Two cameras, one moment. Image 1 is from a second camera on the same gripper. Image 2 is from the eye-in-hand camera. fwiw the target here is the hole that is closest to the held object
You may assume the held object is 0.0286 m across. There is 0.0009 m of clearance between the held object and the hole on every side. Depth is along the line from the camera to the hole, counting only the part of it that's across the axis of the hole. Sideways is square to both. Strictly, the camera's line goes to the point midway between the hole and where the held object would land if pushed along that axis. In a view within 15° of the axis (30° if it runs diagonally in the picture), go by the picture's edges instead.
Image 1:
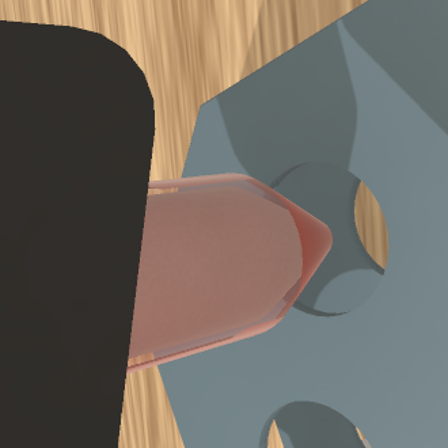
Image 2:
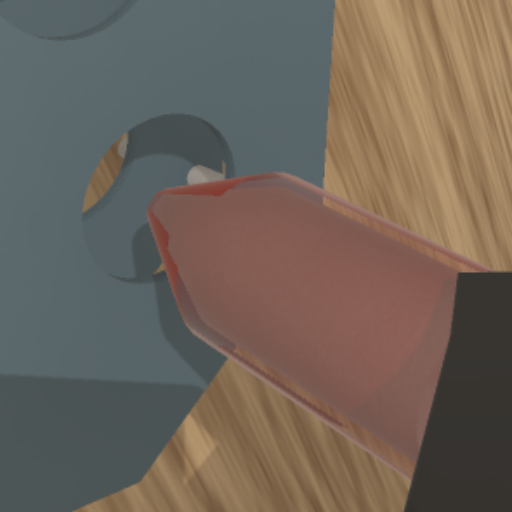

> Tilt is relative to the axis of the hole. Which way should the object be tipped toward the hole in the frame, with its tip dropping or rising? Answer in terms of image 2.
dropping
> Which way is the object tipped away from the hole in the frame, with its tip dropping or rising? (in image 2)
rising
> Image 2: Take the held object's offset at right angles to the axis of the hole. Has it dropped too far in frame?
Yes
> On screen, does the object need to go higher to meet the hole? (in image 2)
Yes
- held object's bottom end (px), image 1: (316, 239)
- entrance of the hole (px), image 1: (316, 240)
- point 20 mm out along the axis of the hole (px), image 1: (251, 258)
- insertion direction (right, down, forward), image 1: [0.77, -0.22, 0.60]
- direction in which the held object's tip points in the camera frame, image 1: [0.75, -0.17, 0.63]
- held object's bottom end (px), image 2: (165, 207)
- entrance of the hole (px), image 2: (163, 198)
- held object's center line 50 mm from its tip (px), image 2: (355, 315)
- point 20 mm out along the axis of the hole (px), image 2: (232, 229)
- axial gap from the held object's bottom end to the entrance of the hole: 0.0019 m
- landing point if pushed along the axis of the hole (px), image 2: (159, 204)
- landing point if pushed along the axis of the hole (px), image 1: (321, 237)
